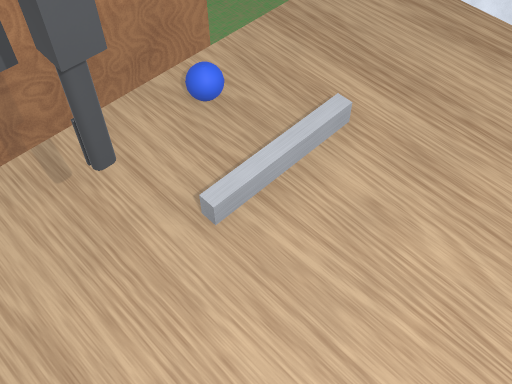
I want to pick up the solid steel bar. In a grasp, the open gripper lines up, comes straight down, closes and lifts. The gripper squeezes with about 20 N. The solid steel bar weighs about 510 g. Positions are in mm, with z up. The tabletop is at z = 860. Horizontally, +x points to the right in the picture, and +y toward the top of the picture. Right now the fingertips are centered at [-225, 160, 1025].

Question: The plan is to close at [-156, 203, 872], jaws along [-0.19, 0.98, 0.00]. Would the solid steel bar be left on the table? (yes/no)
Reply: yes
